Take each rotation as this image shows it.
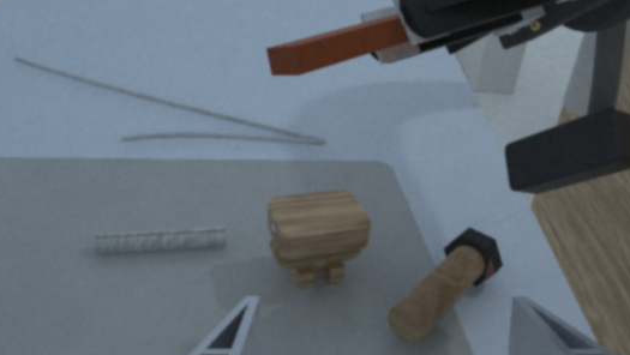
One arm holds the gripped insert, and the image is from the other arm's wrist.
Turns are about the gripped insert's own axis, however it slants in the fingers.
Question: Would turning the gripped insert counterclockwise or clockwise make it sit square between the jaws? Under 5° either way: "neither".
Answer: Counterclockwise
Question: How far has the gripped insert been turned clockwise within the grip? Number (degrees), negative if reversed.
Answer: 22
